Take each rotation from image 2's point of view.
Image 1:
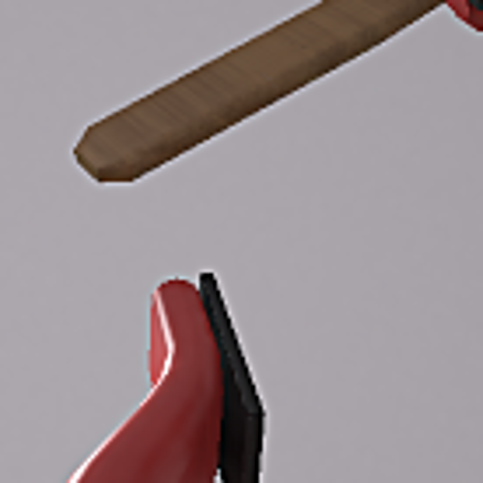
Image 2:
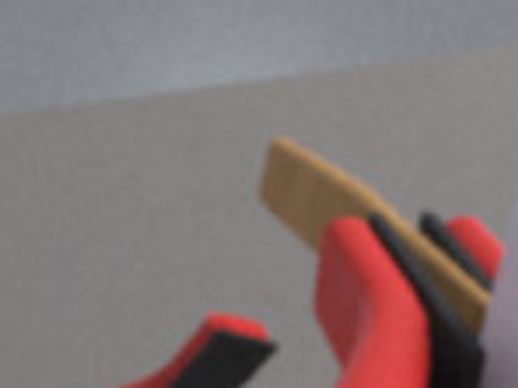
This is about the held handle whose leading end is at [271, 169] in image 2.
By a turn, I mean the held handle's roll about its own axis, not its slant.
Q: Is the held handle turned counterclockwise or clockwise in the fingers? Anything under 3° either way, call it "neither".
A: clockwise

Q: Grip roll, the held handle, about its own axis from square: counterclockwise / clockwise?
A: clockwise
